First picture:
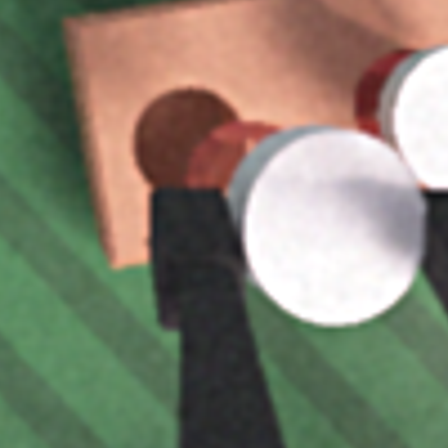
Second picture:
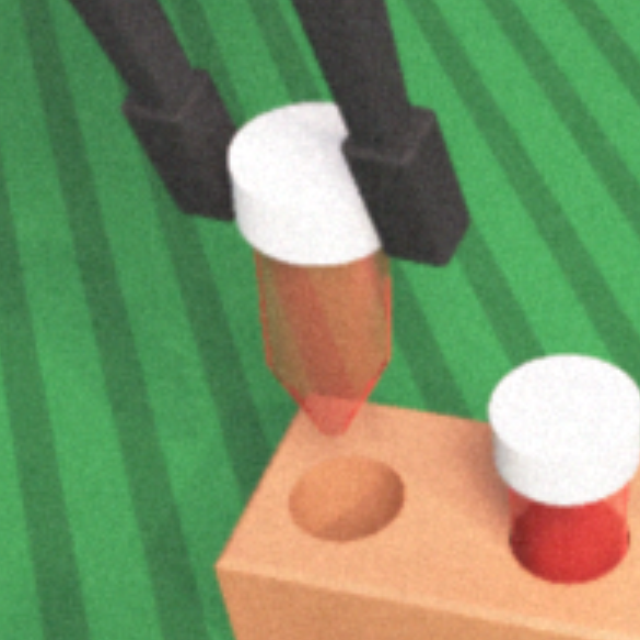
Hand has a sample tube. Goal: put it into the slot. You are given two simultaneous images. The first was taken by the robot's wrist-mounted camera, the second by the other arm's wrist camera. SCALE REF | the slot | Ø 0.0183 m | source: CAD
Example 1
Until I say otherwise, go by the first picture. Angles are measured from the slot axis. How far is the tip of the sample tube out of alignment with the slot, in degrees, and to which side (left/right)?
6 degrees, left

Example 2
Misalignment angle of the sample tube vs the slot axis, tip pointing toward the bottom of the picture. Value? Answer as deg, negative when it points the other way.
0

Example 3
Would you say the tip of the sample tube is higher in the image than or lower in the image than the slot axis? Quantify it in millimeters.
Lower, 1.9 mm

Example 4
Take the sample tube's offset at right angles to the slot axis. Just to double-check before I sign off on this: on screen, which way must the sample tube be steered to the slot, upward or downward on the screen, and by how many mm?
Upward, 1.9 mm

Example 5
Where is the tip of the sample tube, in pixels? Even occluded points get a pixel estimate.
(216,170)

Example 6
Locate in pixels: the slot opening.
(189,144)

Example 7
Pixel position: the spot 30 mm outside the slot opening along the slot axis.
(222,167)

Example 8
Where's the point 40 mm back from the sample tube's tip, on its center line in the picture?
(311,214)

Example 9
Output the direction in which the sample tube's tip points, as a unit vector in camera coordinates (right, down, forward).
[-0.16, 0.06, 0.99]

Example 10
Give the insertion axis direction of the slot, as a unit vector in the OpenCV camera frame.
[-0.05, 0.06, 1.00]

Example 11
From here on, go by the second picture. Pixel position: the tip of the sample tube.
(333,426)

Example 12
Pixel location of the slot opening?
(347,497)

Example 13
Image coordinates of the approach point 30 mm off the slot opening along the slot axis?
(320,352)

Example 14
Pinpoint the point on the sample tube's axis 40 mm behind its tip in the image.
(319,209)

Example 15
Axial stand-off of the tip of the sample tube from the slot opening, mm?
17.7 mm

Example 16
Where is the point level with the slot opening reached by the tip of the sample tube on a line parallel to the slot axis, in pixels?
(348,508)

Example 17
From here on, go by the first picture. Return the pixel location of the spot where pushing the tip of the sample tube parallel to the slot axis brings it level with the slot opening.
(197,156)
